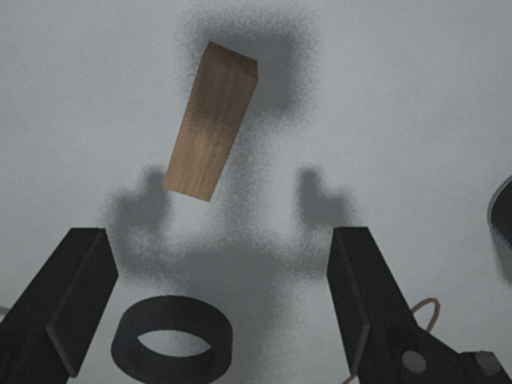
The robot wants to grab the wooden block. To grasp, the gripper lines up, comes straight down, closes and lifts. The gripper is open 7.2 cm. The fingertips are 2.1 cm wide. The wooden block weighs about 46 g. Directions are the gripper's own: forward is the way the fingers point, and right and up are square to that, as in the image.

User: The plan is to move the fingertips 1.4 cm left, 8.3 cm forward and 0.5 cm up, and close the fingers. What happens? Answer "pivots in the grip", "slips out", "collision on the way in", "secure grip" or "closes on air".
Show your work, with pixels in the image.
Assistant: Open fingertips: (134, 133) and (273, 133)
Their height above the table: 3.3 cm
Way in: clear.
The fingers overlap it by 0.5 cm from their tips.
Width at the pads: 3.6 cm
Once gripped, the pads press on it head-on.
Weight: about 46 g
Center of mass: (209, 124), 0.1 cm horizontally from the middle of where it's gripped
The pads can hold that.
Answer: secure grip

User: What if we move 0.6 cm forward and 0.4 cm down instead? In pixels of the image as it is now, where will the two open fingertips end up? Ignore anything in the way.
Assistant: (121, 248) and (324, 247)

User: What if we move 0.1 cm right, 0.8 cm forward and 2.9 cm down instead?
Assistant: (139, 292) and (320, 291)
